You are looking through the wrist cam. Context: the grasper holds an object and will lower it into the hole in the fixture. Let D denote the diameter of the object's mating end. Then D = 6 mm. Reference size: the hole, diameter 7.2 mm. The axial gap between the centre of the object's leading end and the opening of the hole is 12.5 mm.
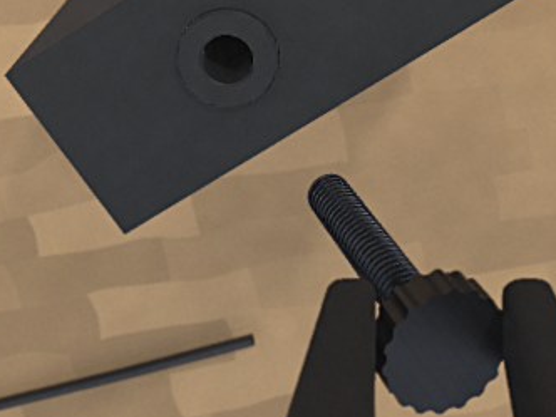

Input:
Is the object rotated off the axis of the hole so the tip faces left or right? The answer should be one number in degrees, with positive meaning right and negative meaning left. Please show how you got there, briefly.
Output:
Tip at (327, 193)
30 mm back along its center line: (411, 305)
If it were straight, that would be at (316, 315)
The difference has a component of 93.0 px right
At about 9.02 px/mm, that's 93.0 / 9.02 = 10.3 mm
Its back end leans asin(10.3 / 30) = 20° that way, so its tip points left
Final answer: -20
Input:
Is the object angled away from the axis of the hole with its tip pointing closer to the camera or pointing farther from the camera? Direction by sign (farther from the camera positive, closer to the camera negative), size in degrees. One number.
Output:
5
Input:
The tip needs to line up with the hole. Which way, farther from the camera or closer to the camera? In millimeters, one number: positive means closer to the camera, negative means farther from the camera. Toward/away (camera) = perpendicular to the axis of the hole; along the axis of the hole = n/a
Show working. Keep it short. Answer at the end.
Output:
Tip at (327, 193), hole at (226, 60)
Gap along the axis ≈ 12.5 mm
Pushed straight in, it lands at (331, 154)
Its miss has a component of 71.5 px farther from the camera
Scale that way ≈ 6.62 px/mm
Offset = 71.5 / 6.62 = 10.8 mm
Final answer: 10.8
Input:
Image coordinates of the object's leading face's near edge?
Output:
(331, 172)
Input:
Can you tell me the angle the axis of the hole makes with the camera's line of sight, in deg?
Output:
21
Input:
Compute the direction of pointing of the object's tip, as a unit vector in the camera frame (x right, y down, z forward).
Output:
[-0.35, -0.22, 0.91]
